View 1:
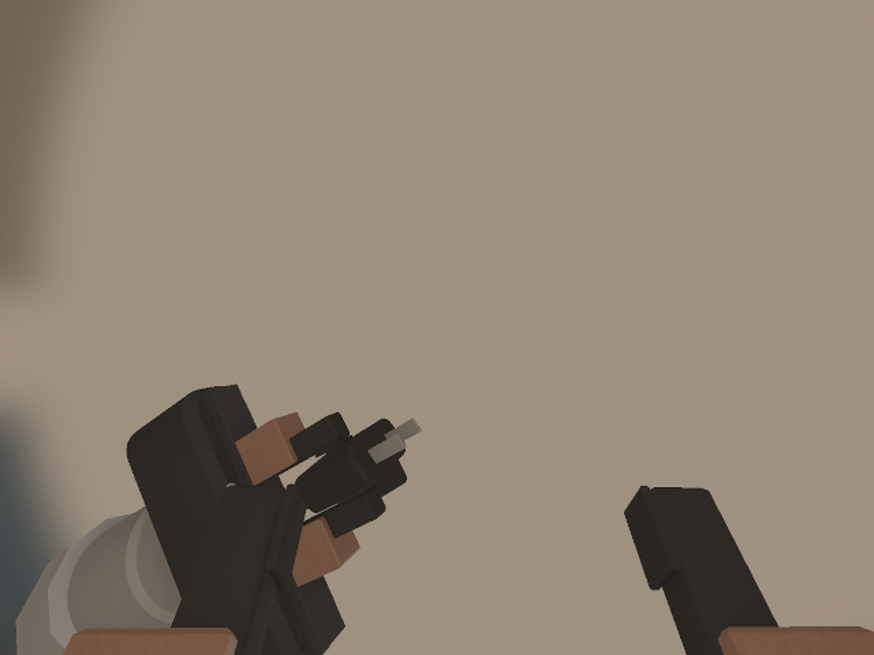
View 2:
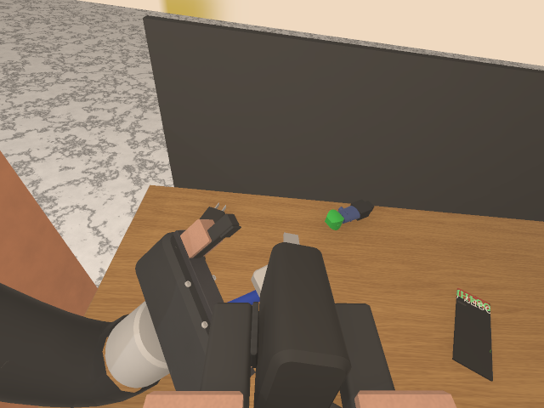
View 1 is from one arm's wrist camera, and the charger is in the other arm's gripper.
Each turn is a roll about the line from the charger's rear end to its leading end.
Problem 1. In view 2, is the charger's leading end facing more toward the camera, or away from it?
Away
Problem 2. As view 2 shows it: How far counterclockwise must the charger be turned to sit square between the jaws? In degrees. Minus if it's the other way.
11
